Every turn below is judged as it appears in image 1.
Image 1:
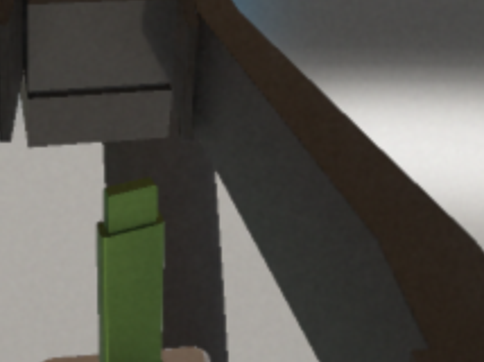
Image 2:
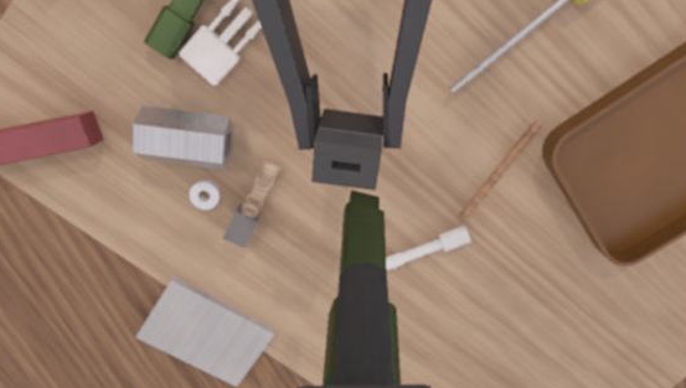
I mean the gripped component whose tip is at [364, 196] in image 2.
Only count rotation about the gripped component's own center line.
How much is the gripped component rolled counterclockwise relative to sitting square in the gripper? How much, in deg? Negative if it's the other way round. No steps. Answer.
17
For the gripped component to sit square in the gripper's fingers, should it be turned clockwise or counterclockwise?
clockwise
